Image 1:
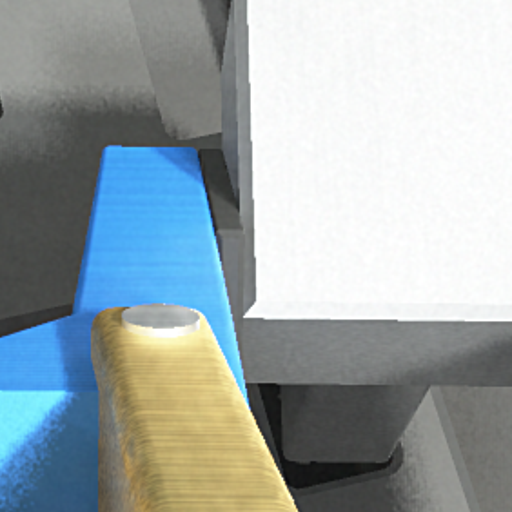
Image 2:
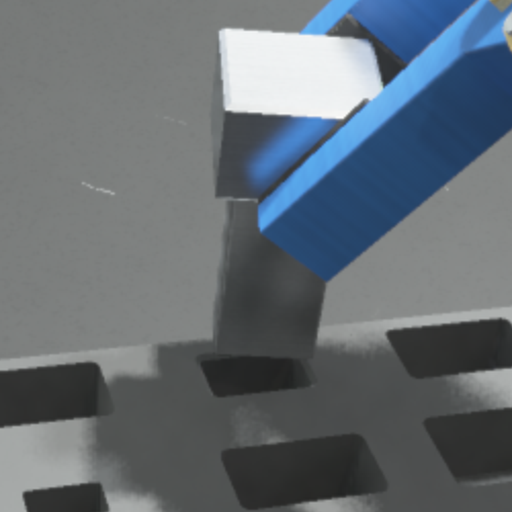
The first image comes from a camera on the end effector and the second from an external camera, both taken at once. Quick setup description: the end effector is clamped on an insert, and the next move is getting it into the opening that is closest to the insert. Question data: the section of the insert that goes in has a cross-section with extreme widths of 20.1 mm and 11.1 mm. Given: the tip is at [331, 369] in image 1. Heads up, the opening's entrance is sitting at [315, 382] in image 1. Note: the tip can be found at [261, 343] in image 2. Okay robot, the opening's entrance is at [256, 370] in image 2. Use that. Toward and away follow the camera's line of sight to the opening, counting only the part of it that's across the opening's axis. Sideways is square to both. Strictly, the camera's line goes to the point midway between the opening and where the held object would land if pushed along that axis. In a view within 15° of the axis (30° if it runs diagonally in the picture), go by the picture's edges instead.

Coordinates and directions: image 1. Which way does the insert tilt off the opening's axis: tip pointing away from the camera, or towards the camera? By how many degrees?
Away, 1°
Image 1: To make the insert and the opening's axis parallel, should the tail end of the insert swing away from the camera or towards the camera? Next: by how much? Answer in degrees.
Away, 1°
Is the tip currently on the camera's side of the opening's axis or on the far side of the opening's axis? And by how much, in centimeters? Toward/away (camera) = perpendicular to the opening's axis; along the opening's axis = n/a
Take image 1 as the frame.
Camera's side, 0.01 cm
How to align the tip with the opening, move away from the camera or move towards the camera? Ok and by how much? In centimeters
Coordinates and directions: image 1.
Away, 0.01 cm
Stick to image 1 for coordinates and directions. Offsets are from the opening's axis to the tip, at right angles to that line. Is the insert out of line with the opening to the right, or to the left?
right
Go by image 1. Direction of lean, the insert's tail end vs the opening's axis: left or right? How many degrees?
Left, 1°
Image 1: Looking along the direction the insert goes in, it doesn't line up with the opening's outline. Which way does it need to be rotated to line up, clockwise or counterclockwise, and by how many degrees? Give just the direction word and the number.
counterclockwise 14
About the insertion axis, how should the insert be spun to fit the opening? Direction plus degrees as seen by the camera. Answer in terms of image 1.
CCW 14°
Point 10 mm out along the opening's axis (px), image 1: [327, 355]
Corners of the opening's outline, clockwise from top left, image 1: [236, 304], [339, 281], [397, 463], [289, 489]
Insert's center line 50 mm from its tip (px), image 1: [400, 194]
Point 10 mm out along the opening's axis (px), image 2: [261, 331]
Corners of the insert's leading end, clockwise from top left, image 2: [216, 326], [304, 331], [307, 360], [217, 355]
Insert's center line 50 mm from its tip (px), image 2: [294, 125]
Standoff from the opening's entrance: 0.63 cm
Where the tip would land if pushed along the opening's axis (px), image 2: [258, 367]
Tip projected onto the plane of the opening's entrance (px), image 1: [323, 386]
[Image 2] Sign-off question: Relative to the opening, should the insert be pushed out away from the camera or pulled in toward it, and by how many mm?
In toward the camera, 0.9 mm
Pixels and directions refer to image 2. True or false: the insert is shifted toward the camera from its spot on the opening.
False
